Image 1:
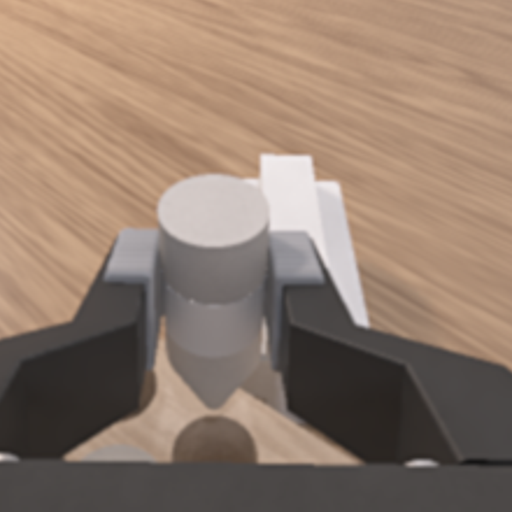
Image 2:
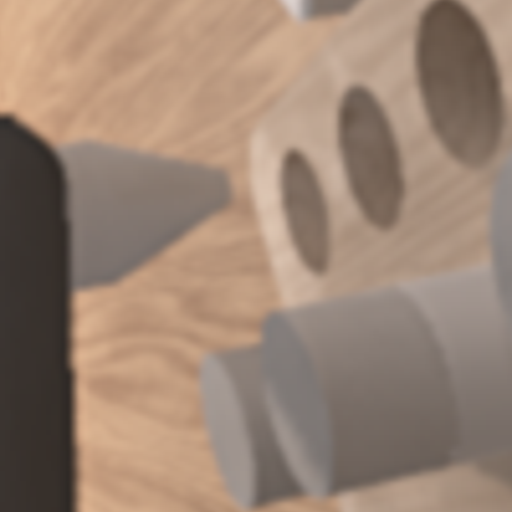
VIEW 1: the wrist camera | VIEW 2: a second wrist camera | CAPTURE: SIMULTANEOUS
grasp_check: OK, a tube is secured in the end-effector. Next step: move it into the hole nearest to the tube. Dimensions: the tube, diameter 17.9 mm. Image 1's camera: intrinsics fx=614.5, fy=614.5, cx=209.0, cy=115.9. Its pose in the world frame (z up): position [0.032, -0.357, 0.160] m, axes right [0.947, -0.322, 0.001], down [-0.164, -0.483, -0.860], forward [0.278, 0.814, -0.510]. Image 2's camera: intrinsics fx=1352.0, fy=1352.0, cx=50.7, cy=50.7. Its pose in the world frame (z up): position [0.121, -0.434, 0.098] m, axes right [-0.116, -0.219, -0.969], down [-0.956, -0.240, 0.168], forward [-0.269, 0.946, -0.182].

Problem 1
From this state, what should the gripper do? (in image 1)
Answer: It's lined up and straight, so slide it straight in.
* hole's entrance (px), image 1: [214, 455]
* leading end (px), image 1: [213, 399]
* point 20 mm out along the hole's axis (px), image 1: [215, 397]
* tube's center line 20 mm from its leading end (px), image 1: [213, 331]
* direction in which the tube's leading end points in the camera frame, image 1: [0.00, 0.86, 0.51]
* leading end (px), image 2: [226, 186]
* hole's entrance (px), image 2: [368, 156]
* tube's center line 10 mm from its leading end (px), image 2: [149, 201]
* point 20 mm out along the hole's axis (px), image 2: [218, 186]
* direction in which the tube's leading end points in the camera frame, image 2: [0.97, -0.17, 0.18]
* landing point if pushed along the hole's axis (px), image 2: [368, 158]
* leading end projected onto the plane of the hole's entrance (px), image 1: [213, 454]
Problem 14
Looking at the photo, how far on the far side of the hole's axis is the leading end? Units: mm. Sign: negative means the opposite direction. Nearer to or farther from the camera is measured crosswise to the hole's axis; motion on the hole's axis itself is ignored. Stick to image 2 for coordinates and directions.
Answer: 0.3
